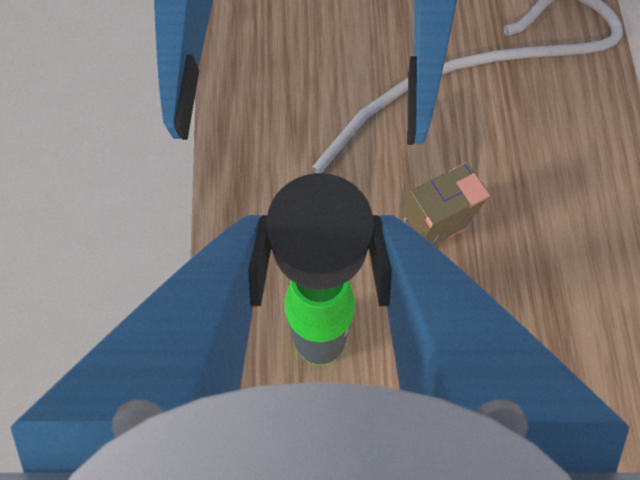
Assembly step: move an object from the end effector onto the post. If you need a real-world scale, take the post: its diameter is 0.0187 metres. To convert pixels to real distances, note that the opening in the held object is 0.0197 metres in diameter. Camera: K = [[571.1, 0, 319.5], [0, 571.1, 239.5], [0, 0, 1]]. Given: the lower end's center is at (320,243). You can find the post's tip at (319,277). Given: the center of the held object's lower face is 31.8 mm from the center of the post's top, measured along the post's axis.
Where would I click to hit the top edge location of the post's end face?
(319,249)
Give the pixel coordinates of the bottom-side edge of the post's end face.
(319,307)
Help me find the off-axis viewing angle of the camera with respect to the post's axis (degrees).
14°
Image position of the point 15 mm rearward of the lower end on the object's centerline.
(320,223)
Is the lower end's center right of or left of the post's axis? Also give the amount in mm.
0.0 mm
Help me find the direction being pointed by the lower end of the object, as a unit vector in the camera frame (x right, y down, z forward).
[0.00, 0.31, 0.95]
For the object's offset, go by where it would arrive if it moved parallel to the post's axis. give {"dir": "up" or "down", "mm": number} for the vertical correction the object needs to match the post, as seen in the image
{"dir": "down", "mm": 1.2}
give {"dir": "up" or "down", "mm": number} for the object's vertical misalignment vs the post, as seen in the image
{"dir": "up", "mm": 1.2}
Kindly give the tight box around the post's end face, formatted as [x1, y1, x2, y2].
[289, 249, 350, 307]
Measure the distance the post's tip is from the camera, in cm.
17.7 cm
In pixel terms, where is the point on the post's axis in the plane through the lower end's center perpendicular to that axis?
(319,247)
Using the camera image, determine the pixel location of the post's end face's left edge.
(289,277)
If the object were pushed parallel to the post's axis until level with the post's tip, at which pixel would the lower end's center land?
(320,274)
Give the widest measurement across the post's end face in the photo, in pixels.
60 px
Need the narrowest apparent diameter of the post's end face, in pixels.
58 px
